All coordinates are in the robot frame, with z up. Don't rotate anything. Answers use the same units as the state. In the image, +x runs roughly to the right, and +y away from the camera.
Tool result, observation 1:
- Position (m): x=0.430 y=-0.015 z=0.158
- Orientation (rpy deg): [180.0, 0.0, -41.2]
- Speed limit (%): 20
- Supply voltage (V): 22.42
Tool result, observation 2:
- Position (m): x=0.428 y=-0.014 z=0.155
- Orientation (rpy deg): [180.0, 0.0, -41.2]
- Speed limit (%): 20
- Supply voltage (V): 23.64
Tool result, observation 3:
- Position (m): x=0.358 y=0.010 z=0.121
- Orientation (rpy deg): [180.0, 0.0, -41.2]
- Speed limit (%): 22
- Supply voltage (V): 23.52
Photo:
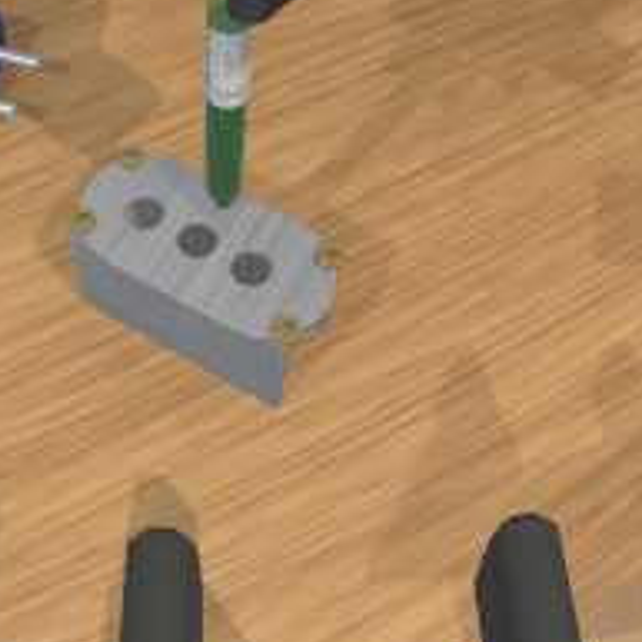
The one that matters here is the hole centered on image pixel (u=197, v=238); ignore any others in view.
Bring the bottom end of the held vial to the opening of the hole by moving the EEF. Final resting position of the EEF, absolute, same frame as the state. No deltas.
x=0.352 y=0.004 z=0.116
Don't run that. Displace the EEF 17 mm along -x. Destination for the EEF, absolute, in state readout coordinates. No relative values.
x=0.341 y=0.010 z=0.121
